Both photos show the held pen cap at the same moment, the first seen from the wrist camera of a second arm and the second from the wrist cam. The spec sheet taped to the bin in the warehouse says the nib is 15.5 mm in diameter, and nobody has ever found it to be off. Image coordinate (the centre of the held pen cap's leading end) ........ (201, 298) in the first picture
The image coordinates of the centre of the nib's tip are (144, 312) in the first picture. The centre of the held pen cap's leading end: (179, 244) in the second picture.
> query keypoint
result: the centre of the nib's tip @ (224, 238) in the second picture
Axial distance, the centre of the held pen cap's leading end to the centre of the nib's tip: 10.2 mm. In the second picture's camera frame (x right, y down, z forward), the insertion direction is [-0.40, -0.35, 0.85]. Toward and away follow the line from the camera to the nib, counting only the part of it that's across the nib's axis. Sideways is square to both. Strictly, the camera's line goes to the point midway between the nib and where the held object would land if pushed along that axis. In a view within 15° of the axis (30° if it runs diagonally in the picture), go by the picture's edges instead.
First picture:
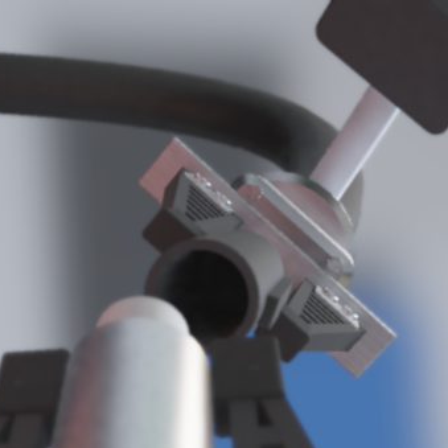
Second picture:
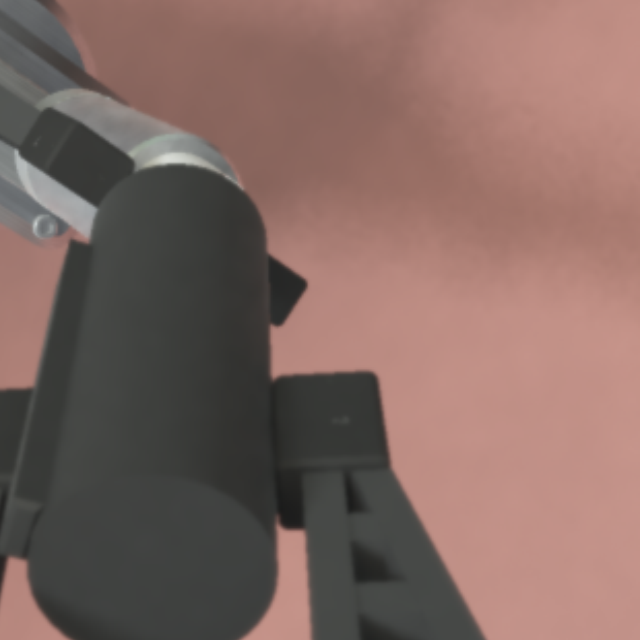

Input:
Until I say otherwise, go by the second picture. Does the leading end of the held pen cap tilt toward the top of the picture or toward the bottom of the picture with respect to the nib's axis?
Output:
Up
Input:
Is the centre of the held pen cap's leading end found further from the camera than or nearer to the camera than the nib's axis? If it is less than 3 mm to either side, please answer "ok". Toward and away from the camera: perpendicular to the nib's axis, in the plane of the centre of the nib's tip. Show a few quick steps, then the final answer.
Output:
The second picture: leading end at (179, 244), nib at (224, 238)
The first picture: leading end at (201, 298), nib at (144, 312)
Let g be the gap along the axis, d the offset away from the second picture's camera, and s the offset downward in the second picture
s ≈ 3.4 mm
In the second picture it looks -4.2 mm out along the axis: 0.41 g + 0.91 d - 0.02 s = -4.2
In the first picture it looks 3.2 mm out along the axis: 0.51 g - 0.1 d - 0.85 s = 3.2
Solving: g = 10.2 mm, d = -9.1 mm
Answer: Nearer
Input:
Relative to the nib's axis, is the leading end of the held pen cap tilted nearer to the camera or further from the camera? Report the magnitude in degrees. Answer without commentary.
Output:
Further, 11°
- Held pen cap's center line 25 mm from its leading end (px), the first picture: (221, 285)
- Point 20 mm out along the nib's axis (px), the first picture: (148, 254)
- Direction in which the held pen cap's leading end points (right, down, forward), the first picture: [-0.12, 0.20, -0.97]
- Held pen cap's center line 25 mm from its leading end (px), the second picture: (170, 359)
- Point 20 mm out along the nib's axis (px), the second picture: (289, 275)
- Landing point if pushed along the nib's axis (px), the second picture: (151, 226)
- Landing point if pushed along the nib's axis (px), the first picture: (201, 329)
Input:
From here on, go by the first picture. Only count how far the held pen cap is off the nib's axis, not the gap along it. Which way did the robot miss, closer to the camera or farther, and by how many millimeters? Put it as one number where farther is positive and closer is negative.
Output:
+2.9 mm
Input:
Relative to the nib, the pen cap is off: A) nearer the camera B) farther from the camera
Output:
B
